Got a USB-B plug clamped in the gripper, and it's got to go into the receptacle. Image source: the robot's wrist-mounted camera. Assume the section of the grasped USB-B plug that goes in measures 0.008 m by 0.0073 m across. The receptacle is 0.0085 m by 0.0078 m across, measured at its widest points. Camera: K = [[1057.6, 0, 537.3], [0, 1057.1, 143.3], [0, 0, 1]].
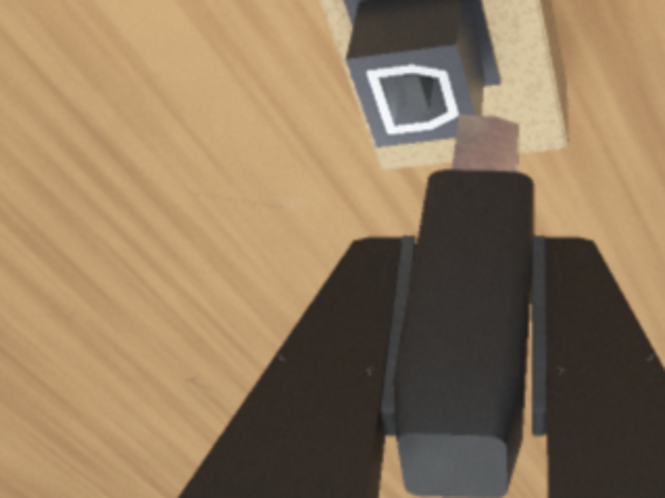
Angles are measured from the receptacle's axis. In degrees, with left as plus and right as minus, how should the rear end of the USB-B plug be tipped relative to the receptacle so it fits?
-2°
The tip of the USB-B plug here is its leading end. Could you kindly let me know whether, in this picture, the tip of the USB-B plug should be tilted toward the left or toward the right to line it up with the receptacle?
The tip should be tilted toward the left.
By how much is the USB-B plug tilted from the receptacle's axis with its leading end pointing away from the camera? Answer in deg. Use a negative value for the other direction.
-2
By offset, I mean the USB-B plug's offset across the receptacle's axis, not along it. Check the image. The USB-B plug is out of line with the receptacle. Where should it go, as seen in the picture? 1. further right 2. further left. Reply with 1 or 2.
2
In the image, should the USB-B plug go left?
Yes
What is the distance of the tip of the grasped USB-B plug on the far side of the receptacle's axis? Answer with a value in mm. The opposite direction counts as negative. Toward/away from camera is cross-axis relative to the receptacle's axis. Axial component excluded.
-2
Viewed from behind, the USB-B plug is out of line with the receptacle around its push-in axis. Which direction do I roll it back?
Counterclockwise
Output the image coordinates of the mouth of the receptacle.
[414, 98]
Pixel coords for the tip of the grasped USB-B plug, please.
[490, 138]
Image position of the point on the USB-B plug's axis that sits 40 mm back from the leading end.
[458, 420]
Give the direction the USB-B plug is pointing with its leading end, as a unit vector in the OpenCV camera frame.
[0.04, -0.68, 0.73]
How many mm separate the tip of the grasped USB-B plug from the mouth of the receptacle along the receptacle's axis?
8 mm
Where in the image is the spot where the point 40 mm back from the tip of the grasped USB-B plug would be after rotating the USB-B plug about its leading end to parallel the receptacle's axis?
[474, 415]
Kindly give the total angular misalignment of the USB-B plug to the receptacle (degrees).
3°
